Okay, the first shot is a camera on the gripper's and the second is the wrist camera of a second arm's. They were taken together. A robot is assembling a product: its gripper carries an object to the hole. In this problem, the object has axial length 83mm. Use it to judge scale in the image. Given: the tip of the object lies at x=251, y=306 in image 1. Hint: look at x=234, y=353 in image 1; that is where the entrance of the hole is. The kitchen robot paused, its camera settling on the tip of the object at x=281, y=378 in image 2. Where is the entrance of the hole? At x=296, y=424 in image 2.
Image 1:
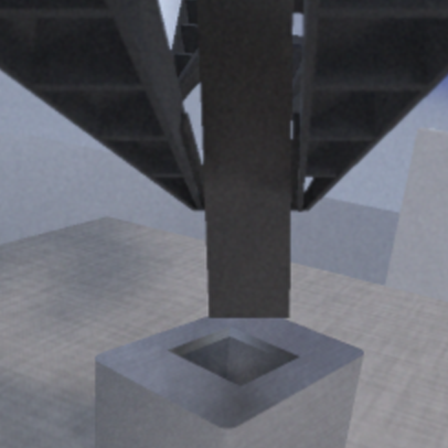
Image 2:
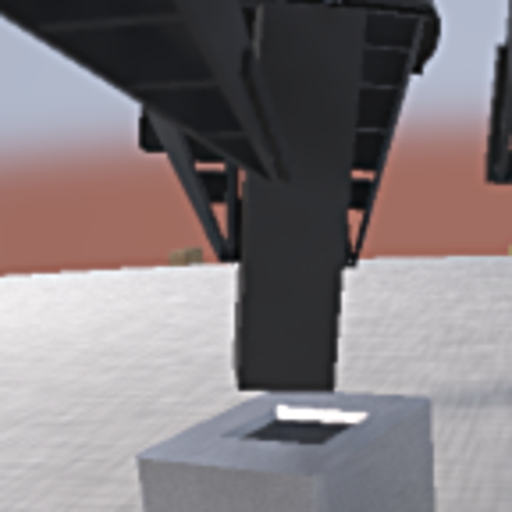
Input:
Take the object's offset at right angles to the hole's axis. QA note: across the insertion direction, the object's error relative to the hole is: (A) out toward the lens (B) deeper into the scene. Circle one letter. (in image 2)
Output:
A
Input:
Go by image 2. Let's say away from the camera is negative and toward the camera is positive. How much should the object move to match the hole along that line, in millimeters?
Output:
-5.2 mm
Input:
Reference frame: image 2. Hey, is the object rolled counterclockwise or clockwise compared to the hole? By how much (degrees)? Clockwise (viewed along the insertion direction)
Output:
Counterclockwise, 36 degrees
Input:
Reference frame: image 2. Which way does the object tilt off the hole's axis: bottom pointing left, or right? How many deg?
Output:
Left, 7 degrees
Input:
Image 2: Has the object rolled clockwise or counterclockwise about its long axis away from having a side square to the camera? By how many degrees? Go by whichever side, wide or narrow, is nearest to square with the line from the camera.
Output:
Counterclockwise, 7 degrees
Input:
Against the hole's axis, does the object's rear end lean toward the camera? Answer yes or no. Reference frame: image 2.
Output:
Yes
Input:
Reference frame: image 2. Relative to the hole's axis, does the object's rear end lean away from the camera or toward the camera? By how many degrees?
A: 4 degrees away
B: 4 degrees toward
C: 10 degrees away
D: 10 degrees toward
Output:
B
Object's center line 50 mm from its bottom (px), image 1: x=249, y=114
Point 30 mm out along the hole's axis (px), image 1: x=245, y=250
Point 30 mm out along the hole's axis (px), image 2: x=287, y=299
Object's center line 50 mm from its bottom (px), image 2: x=296, y=159
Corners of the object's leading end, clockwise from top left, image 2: x=232, y=364, x=321, y=366, x=334, y=393, x=238, y=391
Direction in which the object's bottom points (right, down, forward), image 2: [-0.10, 0.95, 0.30]
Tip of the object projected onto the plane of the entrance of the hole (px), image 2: x=285, y=431
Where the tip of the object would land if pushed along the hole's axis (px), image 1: x=247, y=347
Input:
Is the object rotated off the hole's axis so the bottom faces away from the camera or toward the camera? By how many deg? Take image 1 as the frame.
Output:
Toward, 5 degrees
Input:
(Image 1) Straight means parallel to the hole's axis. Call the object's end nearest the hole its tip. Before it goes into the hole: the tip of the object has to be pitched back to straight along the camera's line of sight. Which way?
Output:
Away from the lens
